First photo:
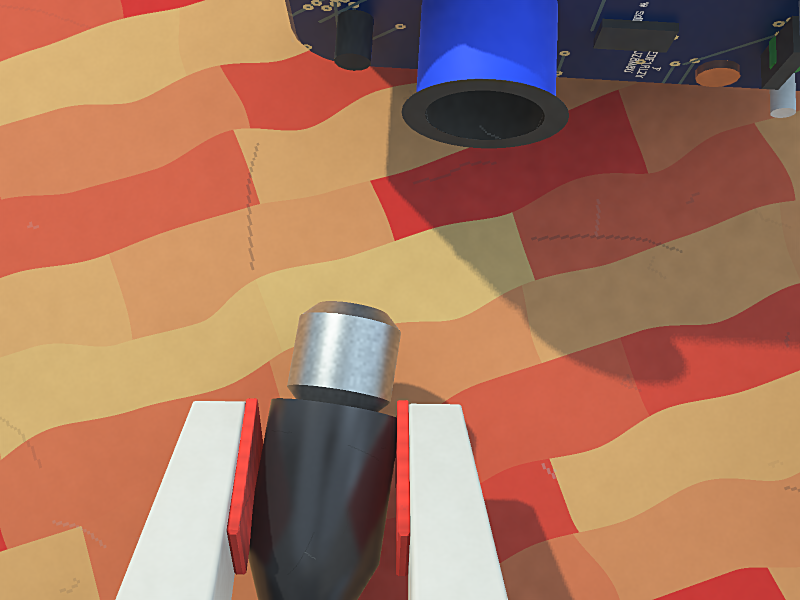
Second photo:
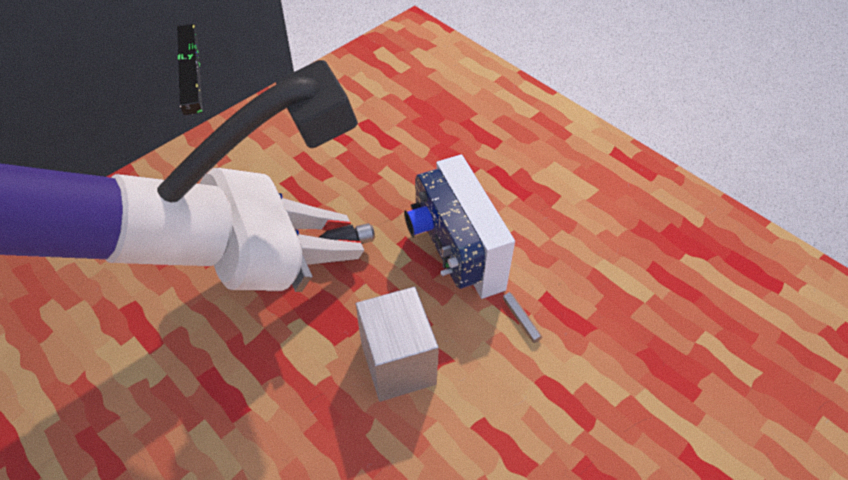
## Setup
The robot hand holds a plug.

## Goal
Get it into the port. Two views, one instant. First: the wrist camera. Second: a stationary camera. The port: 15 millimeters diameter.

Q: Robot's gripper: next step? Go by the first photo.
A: Swing the plug's tail end 5 deg to the right, pivoting on its tip. Shift the plug 15.8 mm to the right and 16.8 mm toward the viewer. Then slide it straight in.
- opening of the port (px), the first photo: (484, 116)
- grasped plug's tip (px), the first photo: (352, 310)
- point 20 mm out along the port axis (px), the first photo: (477, 270)
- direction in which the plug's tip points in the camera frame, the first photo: [0.15, -0.97, 0.21]
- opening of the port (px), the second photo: (409, 223)
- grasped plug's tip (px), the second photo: (373, 231)
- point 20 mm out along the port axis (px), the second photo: (383, 232)
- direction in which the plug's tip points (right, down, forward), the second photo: [0.96, -0.23, 0.18]
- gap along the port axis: 22.4 mm
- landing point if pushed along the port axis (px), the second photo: (401, 222)
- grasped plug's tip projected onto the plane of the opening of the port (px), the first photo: (364, 158)
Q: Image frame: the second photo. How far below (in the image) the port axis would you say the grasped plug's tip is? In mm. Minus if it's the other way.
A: -2.4
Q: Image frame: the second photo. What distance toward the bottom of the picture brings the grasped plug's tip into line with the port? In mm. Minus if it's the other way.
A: 2.4
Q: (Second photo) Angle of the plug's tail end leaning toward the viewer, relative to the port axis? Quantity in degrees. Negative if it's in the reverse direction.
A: -3
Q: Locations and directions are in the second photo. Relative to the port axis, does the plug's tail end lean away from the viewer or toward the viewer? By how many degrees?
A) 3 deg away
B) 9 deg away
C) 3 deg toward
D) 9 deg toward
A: A
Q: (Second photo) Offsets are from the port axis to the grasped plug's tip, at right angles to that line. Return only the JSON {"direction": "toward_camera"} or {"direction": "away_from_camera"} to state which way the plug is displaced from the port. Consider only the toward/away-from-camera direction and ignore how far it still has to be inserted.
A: {"direction": "away_from_camera"}
